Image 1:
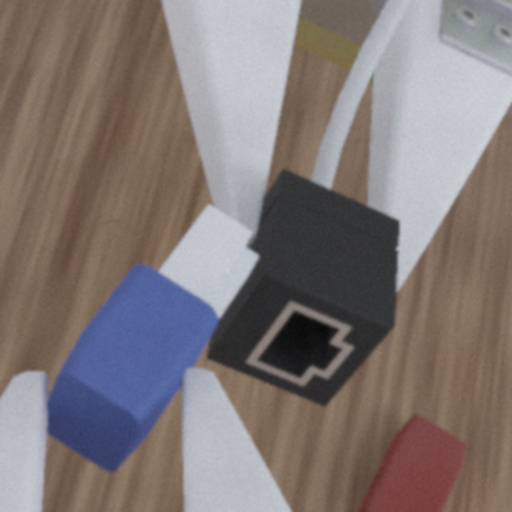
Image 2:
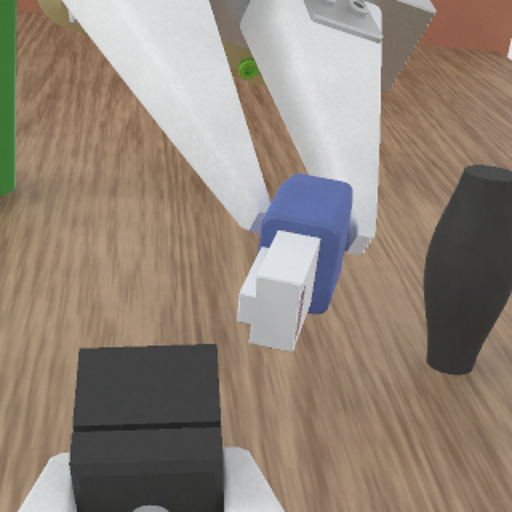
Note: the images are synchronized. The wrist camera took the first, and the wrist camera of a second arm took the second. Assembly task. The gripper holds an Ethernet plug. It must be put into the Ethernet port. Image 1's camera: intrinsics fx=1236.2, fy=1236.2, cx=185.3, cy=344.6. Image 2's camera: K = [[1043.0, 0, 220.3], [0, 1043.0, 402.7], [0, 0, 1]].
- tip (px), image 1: (218, 243)
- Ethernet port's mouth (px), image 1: (297, 345)
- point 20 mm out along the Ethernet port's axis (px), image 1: (283, 454)
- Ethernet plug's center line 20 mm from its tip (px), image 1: (144, 345)
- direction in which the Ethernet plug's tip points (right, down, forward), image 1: [0.46, -0.67, 0.58]
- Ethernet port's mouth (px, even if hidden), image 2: (152, 394)
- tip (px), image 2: (274, 315)
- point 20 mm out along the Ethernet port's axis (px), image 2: (153, 310)
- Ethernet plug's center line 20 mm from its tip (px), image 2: (301, 252)
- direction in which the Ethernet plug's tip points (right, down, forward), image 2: [-0.25, 0.56, -0.79]
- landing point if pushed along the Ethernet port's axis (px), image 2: (275, 323)
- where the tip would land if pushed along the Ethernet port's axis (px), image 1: (219, 234)
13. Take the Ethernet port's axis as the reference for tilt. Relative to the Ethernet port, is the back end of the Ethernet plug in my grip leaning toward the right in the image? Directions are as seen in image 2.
Yes
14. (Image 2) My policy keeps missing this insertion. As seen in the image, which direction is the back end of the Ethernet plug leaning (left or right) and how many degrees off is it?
Right, 16 degrees
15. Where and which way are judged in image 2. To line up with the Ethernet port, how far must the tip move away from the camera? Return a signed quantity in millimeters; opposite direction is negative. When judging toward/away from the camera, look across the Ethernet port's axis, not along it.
13.0
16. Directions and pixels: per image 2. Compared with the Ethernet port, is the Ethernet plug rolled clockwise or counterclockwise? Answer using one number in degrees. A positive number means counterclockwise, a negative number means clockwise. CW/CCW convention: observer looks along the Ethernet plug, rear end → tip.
4
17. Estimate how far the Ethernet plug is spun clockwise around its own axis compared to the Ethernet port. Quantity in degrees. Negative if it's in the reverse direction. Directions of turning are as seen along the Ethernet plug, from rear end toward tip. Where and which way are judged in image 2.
-4
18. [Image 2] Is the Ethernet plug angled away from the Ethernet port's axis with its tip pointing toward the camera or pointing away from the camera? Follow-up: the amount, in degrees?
toward, 10°
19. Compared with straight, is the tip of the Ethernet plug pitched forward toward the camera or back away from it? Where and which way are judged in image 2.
The tip is pitched forward toward the camera.
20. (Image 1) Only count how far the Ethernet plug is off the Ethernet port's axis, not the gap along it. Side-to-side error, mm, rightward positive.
-12.9 mm
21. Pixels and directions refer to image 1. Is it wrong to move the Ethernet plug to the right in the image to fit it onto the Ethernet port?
No
